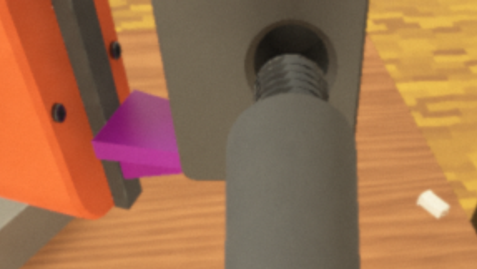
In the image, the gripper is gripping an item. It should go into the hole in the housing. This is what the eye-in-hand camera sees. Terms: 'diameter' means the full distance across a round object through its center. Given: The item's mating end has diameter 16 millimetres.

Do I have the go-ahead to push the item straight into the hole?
Yes. It's lined up and straight, so push it straight in.
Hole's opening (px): [291, 68]
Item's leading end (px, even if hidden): [290, 90]
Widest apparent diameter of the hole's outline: 76 px
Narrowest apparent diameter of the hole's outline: 75 px
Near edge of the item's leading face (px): [290, 55]
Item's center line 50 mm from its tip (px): [292, 265]
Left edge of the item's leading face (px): [256, 90]
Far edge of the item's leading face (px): [290, 121]
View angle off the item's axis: 31.5 deg
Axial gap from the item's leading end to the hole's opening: 8 mm
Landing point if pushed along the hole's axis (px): [290, 68]
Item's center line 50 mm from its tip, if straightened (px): [289, 264]
